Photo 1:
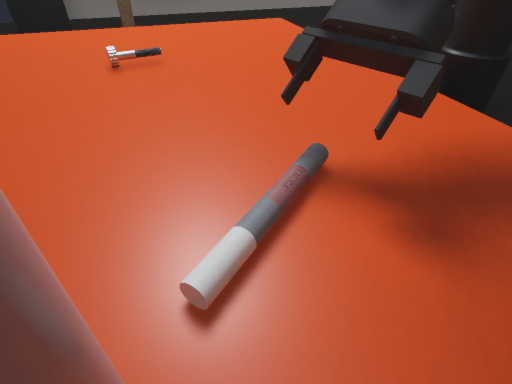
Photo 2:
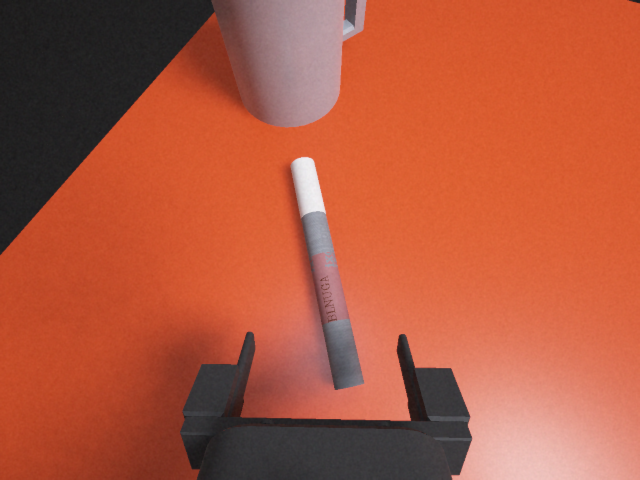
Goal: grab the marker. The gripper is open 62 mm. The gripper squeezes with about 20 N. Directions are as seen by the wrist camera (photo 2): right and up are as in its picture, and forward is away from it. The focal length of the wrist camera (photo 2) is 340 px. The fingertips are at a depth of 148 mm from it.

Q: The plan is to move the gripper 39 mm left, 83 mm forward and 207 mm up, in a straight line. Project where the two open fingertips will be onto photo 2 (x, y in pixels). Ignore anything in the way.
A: [220, 1] and [311, 1]

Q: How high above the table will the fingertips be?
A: 47 mm

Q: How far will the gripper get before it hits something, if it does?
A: About 170 mm

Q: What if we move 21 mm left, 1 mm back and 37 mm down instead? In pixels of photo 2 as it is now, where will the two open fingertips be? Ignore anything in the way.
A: [207, 424] and [349, 427]

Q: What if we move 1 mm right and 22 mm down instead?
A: [256, 389] and [398, 392]

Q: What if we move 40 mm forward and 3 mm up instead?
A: [268, 313] and [380, 315]

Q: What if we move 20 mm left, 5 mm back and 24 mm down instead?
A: [206, 399] and [352, 402]
